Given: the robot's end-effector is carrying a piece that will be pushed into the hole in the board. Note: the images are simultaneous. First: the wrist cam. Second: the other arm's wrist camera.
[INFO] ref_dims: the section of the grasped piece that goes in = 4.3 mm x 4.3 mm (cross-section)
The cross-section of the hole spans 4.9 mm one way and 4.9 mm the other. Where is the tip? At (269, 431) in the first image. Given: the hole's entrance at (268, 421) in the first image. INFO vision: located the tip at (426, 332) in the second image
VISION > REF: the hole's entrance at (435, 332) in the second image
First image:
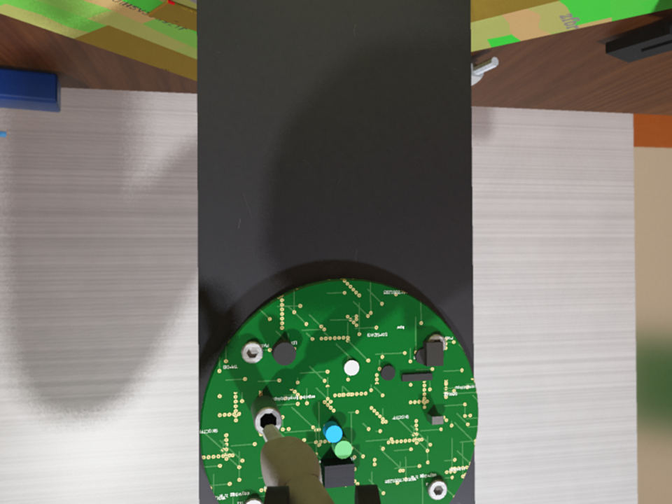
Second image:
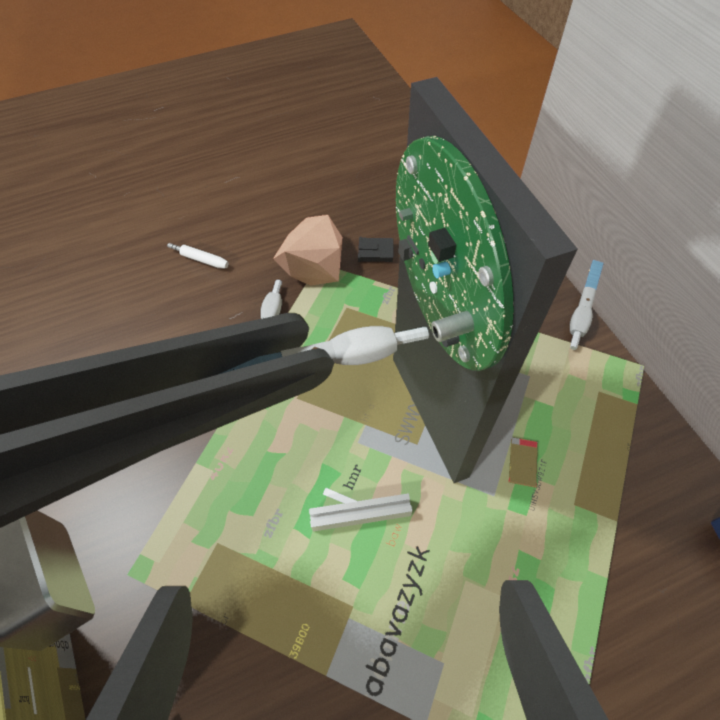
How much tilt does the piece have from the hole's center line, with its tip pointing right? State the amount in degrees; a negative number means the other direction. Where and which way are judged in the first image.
-4

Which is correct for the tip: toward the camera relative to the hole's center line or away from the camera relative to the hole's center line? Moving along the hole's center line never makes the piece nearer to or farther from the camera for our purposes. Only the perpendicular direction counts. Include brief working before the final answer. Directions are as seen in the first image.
The first image: tip at (269, 431), hole at (268, 421)
The second image: tip at (426, 332), hole at (435, 332)
Let g be the gap along the axis, d the offset away from the first image's camera, and s the offset to the right in the first image
s ≈ -0.5 mm
In the first image it looks 2.7 mm out along the axis: 0.3 g + 0.95 d = 2.7
In the second image it looks 3.3 mm out along the axis: 0.95 g - 0.21 d + 0.24 s = 3.3
Solving: g = 4.0 mm, d = 1.6 mm
Final answer: away

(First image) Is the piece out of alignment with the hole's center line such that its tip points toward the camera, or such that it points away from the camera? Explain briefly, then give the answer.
If it were straight, the piece would be seen about 18° from end-on
It's seen about 23° from end-on
Its back end leans 23 - 18 = 5° away from the camera, so its tip points toward the camera
Final answer: toward
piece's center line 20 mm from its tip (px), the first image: (285, 460)
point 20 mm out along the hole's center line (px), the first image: (275, 444)
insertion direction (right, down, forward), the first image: [-0.22, 0.01, 0.98]
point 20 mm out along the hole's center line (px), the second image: (387, 348)
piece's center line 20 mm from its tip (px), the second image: (376, 343)
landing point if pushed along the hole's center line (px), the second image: (436, 329)
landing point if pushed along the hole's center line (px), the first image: (268, 427)

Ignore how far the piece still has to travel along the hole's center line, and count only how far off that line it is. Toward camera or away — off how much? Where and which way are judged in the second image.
1.4 mm toward the camera.

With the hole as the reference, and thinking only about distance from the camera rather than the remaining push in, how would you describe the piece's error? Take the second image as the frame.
Closer to the camera than the target
